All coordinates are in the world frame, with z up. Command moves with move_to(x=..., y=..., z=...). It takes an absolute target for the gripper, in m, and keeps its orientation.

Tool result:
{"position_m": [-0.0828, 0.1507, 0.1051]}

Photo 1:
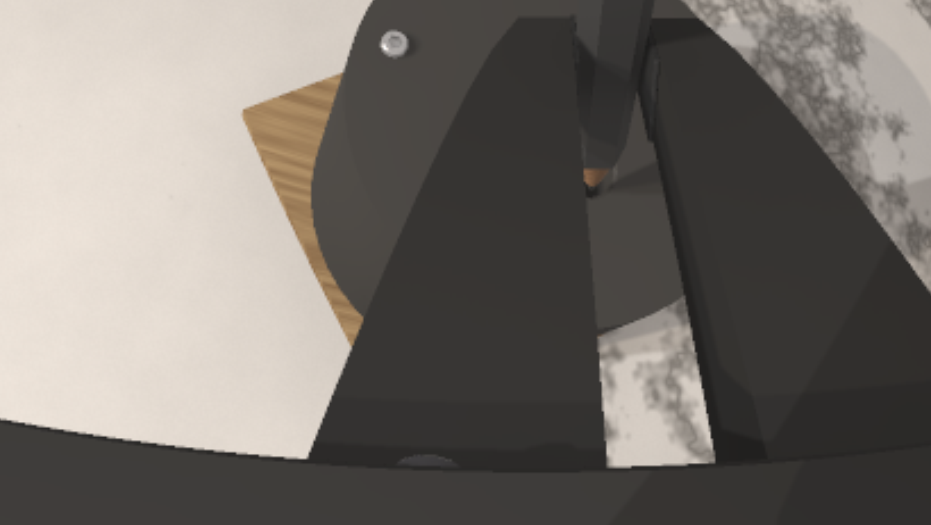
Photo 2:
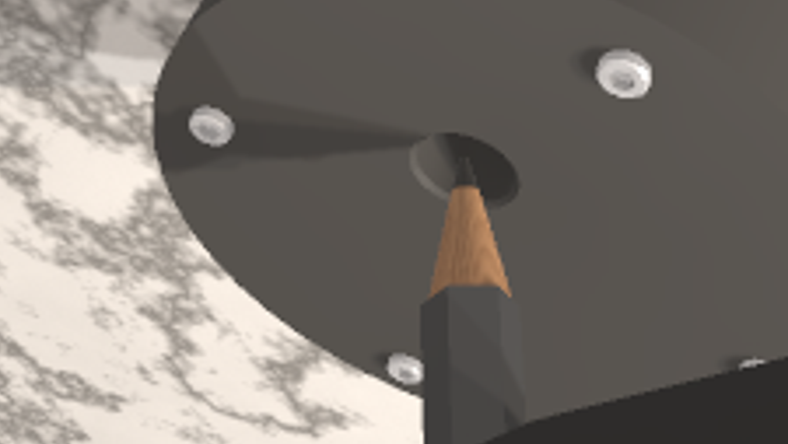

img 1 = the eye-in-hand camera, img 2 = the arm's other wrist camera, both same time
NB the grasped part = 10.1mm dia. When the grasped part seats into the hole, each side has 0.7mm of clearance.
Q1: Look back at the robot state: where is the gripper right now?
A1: [-0.0828, 0.1507, 0.1051]
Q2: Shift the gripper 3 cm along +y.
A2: move_to(x=-0.0828, y=0.1807, z=0.1051)
